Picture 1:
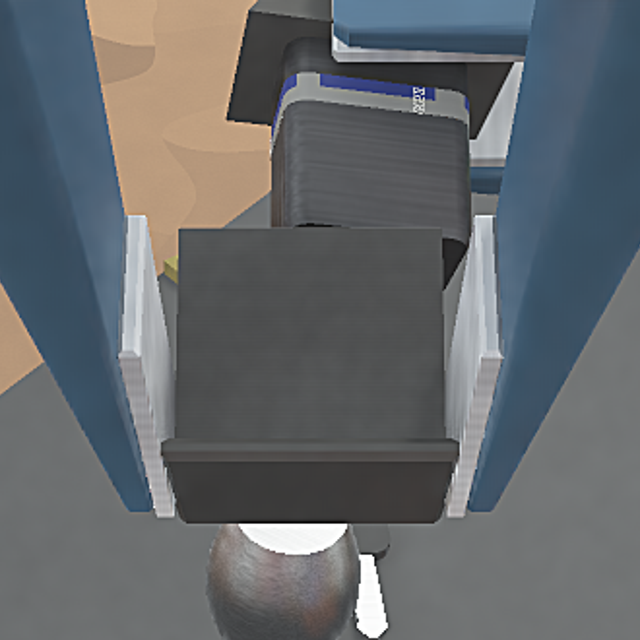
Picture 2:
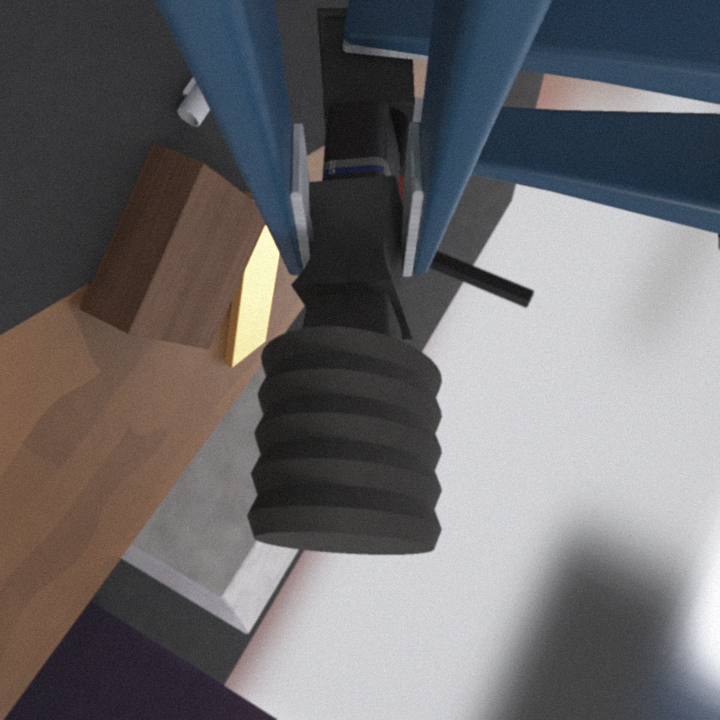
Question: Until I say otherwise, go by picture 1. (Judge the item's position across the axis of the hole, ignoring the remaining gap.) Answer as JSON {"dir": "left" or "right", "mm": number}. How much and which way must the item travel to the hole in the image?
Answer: {"dir": "left", "mm": 6.9}

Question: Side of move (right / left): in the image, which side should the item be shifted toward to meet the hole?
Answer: Left

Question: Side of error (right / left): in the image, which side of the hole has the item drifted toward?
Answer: Right

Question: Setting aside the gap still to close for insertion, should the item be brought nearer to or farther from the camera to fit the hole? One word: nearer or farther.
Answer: nearer

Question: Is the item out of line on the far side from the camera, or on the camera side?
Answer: On the far side from the camera, 1.1 mm.

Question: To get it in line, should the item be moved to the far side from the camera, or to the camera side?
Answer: To the camera side, 1.1 mm.

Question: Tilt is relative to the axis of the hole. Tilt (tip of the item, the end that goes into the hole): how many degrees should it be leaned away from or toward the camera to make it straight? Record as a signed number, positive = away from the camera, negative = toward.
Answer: 3°
